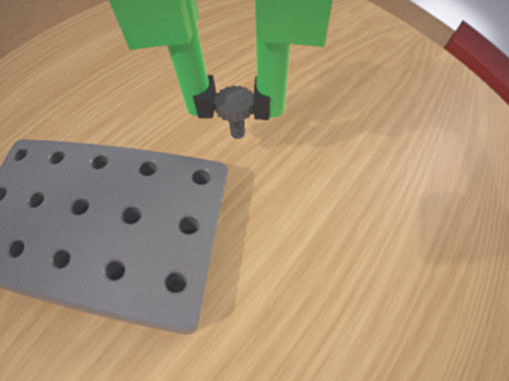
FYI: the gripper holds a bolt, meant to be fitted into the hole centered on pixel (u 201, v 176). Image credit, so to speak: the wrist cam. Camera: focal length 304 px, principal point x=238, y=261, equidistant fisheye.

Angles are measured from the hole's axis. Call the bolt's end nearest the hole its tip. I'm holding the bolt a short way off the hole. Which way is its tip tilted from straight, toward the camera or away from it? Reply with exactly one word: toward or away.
away
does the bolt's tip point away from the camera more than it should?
yes
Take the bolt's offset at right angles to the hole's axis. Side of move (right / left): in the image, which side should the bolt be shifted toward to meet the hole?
Left
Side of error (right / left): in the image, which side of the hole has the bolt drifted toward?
Right
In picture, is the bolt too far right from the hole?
Yes
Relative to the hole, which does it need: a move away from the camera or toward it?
toward
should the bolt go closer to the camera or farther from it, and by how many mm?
closer to the camera, 29.4 mm
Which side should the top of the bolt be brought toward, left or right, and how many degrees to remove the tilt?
Right, 11°
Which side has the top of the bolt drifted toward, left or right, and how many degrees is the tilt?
Left, 11°
